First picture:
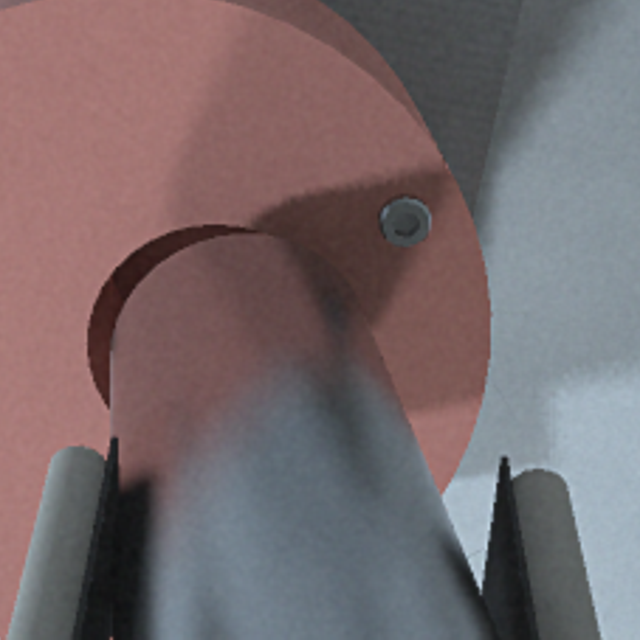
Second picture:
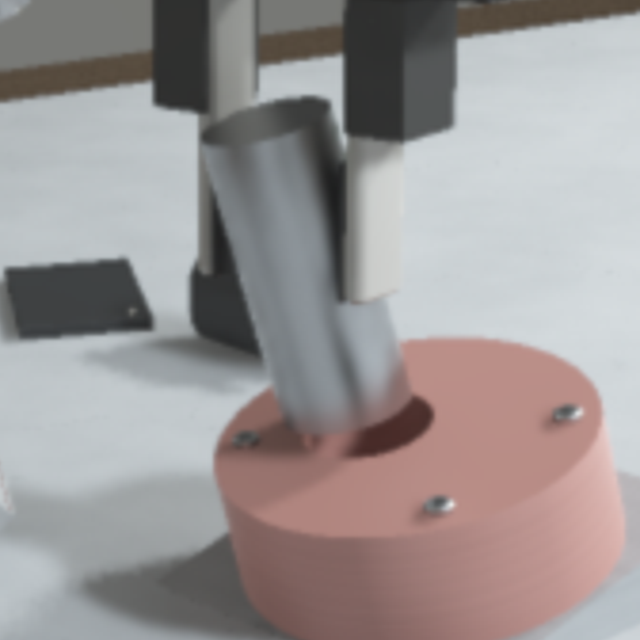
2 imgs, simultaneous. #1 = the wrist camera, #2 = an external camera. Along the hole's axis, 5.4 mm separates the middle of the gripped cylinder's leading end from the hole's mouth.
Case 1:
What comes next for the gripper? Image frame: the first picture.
Tilt the gripped cylinder's back end 5 degrees to the left and 3 degrees nearer to the camera, pivoting on its leading end. Move the gripped cylinder 0.32 cm to the left and 0.15 cm further from the camera. Then slide it straight in.
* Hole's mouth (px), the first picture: (214, 344)
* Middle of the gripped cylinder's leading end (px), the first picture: (240, 353)
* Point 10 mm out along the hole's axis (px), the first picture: (213, 384)
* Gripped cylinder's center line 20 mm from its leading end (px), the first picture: (261, 453)
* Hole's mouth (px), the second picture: (366, 423)
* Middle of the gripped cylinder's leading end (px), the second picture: (346, 404)
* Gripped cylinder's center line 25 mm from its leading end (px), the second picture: (319, 308)
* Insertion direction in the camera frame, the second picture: [0.28, 0.90, 0.32]
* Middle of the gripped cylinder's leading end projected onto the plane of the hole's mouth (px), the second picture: (351, 424)
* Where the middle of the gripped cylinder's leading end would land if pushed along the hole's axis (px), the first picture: (240, 332)
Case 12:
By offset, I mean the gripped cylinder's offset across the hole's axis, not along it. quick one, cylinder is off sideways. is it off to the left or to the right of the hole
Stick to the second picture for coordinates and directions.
to the left
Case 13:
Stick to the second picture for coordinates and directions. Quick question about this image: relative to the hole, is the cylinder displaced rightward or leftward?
It's displaced leftward.
